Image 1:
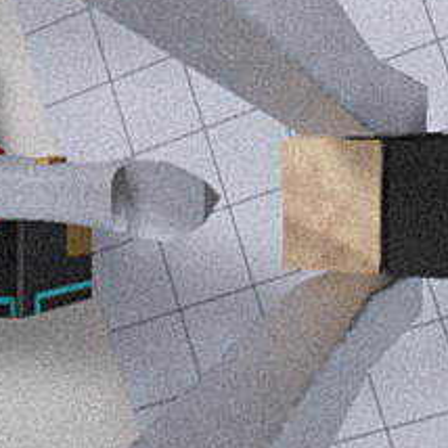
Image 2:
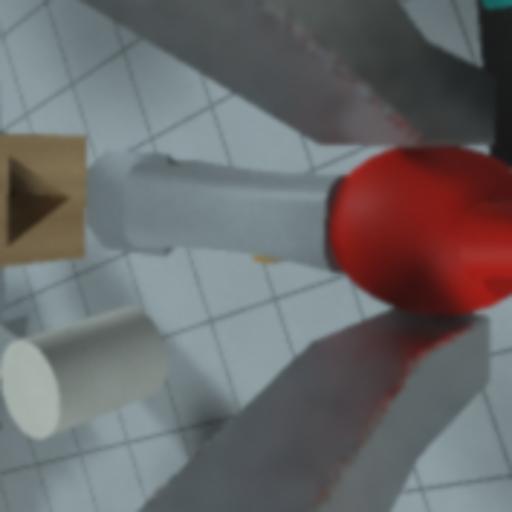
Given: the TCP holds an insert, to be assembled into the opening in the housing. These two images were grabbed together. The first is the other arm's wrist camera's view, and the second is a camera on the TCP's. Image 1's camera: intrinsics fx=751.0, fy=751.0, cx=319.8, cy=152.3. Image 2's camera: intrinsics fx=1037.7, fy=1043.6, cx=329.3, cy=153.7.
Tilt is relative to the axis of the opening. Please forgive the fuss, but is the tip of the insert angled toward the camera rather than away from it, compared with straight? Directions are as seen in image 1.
Yes

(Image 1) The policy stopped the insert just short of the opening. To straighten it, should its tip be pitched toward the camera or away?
Its tip should be pitched away from the camera.

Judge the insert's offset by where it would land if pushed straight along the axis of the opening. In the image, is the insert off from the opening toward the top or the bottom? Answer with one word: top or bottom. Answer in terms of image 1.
bottom
